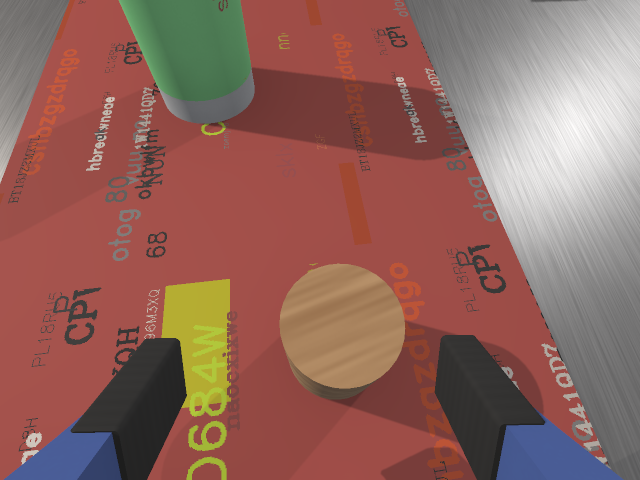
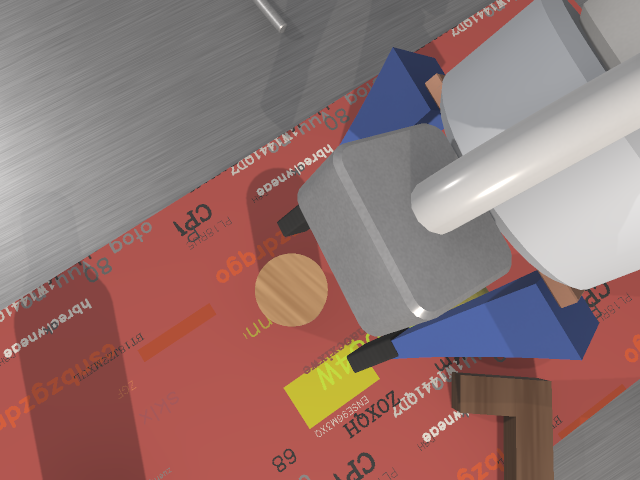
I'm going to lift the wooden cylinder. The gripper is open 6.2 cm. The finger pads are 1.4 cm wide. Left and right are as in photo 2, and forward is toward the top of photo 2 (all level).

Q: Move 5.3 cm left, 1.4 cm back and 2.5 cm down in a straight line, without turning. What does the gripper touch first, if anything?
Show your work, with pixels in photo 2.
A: Path of the gripper's tip: [325, 290] to [224, 320]
Height above the table: 5.0 cm to 2.5 cm
Nothing is in the way.
Answer: Nothing
